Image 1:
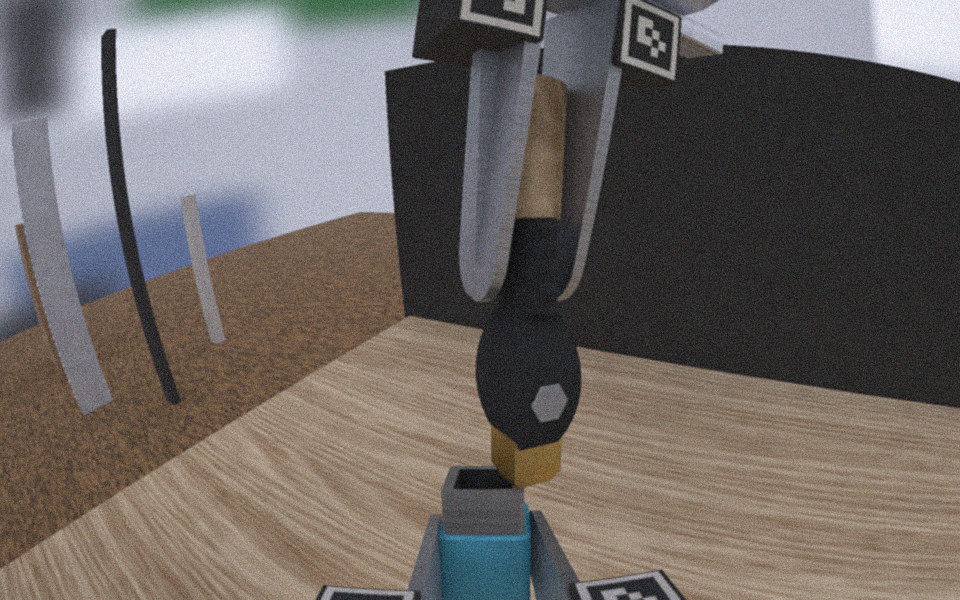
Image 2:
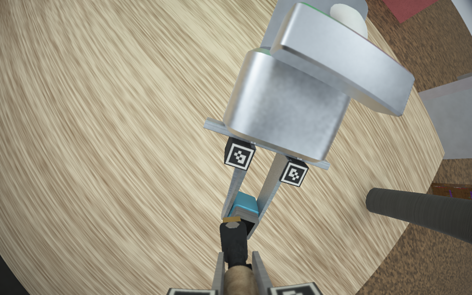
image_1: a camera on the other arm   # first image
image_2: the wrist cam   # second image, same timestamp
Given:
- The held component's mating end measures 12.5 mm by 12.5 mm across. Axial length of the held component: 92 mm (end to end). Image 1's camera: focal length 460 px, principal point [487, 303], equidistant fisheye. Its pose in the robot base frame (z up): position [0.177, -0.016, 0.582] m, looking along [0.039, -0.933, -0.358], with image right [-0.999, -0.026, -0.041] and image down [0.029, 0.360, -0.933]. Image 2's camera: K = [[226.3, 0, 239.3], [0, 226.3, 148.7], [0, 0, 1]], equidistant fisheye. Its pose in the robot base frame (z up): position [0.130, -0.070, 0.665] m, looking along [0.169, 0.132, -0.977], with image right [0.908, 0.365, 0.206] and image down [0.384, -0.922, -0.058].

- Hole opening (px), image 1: [484, 478]
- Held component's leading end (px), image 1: [525, 477]
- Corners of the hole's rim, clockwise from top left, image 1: [459, 469], [512, 468], [512, 489], [452, 489]
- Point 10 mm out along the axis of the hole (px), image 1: [483, 441]
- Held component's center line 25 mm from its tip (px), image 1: [526, 381]
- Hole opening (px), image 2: [242, 227]
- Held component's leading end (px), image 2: [231, 222]
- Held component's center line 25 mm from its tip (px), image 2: [233, 240]
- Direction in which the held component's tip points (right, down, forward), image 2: [-0.09, -0.16, 0.98]
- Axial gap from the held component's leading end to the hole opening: 0.9 mm
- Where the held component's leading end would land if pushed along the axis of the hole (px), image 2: [231, 221]
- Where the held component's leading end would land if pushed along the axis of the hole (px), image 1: [525, 480]
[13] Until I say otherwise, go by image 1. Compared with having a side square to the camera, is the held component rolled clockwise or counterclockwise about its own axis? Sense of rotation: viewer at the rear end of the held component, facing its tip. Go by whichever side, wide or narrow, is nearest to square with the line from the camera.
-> Counterclockwise
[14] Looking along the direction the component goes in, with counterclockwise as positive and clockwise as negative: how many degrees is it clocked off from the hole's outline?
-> 28.1°
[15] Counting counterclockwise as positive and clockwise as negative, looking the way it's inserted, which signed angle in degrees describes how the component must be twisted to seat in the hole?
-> -28.1°
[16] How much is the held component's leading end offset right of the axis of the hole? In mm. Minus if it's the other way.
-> 10.1
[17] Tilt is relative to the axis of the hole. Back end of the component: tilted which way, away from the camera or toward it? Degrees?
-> Toward the camera, 7.1°
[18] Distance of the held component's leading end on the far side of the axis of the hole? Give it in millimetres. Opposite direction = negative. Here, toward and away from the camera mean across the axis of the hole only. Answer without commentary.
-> -1.9
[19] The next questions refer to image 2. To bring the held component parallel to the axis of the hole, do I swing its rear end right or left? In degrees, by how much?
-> 2.4° left
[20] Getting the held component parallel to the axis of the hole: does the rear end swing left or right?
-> Left
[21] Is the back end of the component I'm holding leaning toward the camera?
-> Yes.
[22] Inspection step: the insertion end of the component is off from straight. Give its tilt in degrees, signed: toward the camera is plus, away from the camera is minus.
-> -6.8°
